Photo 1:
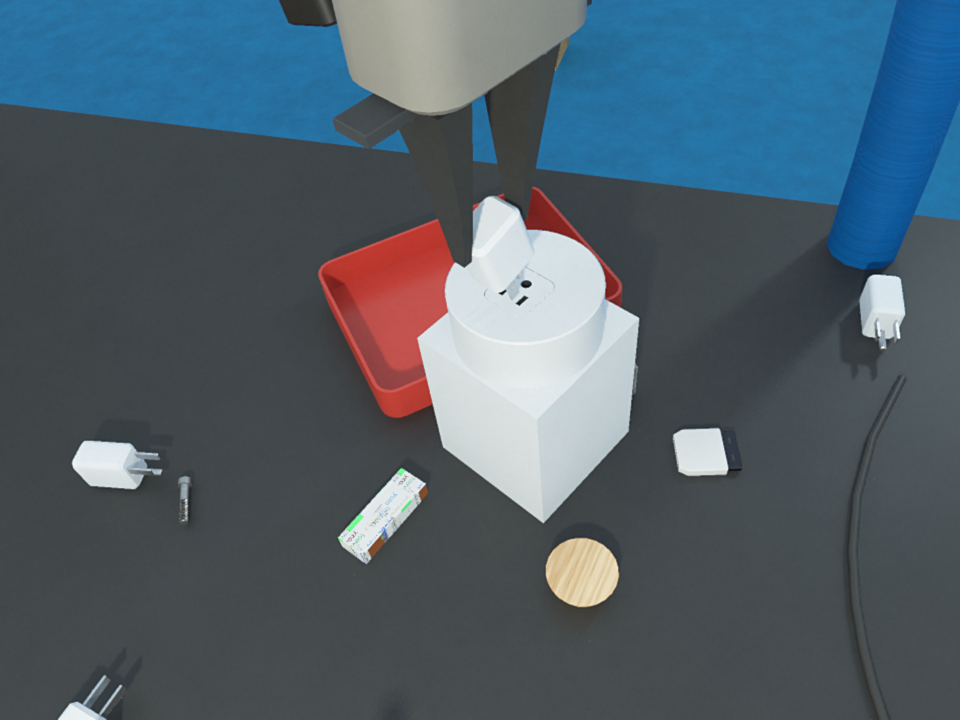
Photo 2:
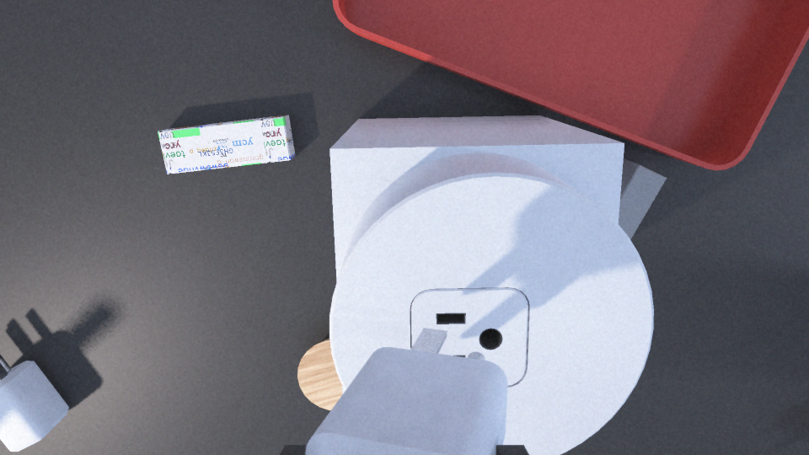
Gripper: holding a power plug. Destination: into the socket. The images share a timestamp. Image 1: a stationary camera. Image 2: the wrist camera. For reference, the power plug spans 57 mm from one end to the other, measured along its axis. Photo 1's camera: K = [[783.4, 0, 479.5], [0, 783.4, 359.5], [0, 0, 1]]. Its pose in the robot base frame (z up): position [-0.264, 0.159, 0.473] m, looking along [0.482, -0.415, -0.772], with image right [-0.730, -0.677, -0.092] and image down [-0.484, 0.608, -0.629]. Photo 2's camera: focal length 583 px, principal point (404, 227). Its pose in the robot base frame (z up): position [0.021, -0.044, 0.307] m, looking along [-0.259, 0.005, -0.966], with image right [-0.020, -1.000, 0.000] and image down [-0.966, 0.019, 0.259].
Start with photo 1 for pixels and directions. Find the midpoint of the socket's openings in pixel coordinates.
(519, 290)

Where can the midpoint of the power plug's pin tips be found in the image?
(512, 283)

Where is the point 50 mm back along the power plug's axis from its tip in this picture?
(488, 231)

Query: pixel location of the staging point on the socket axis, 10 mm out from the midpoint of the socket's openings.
(518, 277)

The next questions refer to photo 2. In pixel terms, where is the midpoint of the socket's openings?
(469, 339)

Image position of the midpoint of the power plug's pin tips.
(454, 356)

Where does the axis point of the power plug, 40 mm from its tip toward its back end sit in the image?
(413, 449)

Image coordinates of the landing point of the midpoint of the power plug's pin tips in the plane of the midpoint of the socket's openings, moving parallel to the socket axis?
(451, 340)

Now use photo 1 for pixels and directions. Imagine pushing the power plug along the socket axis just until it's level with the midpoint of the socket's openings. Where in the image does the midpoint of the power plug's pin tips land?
(513, 295)

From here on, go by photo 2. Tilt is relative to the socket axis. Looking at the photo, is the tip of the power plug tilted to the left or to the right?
To the right.

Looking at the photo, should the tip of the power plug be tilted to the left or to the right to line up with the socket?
To the left.
